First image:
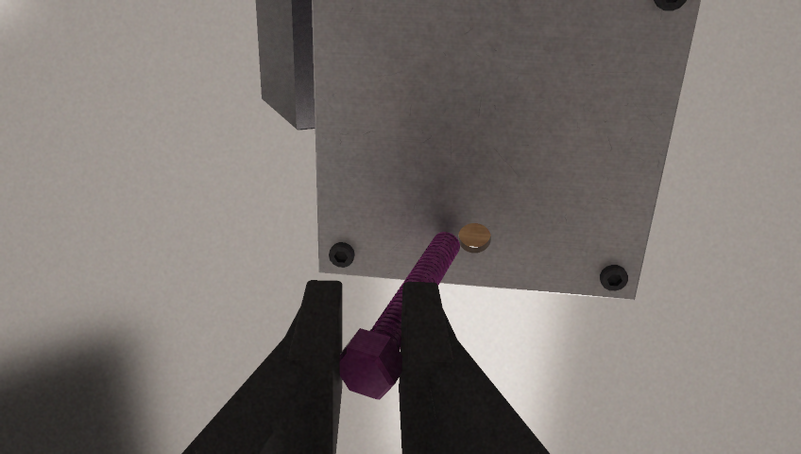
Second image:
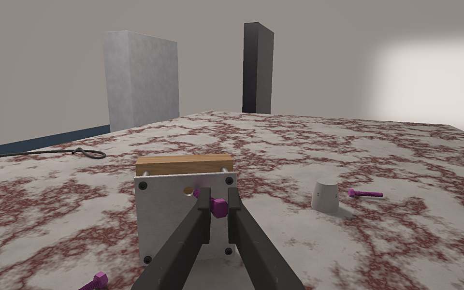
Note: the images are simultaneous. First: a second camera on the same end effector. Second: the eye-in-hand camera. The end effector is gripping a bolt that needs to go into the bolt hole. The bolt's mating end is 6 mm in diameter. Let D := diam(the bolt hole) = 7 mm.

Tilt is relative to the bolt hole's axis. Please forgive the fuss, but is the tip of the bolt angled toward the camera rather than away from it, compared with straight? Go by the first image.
Yes
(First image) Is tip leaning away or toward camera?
toward
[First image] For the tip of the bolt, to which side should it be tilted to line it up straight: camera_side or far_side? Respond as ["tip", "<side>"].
["tip", "far_side"]
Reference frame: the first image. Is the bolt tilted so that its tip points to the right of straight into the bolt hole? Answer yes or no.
yes
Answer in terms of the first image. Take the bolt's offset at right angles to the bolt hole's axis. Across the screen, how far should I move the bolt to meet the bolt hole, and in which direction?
5.6 mm to the right
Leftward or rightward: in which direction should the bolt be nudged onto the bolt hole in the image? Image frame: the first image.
Rightward
